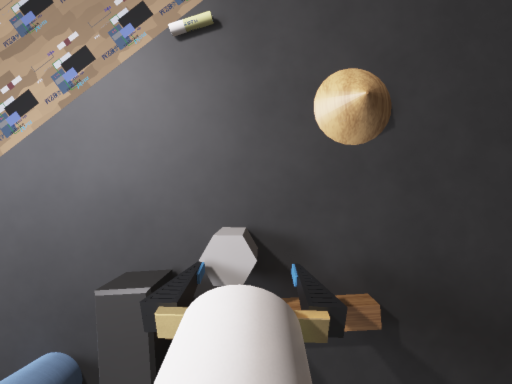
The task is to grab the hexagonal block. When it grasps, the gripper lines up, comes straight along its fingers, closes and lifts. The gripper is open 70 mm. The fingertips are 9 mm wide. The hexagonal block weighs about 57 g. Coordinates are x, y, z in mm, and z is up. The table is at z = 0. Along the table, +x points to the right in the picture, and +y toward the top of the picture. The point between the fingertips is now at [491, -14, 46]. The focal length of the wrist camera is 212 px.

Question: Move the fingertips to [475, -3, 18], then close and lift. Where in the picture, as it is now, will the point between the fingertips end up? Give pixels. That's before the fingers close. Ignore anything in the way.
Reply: [233, 245]

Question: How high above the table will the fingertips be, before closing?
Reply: 18 mm

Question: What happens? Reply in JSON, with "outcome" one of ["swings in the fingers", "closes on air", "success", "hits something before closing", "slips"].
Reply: {"outcome": "success"}

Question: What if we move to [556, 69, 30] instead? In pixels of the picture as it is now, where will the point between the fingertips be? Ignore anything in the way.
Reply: [322, 166]

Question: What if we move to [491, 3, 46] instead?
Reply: [248, 247]

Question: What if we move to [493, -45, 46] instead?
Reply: [250, 306]

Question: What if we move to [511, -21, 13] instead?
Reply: [270, 263]

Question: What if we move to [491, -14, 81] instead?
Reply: [244, 287]

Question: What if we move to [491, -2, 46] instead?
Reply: [248, 252]
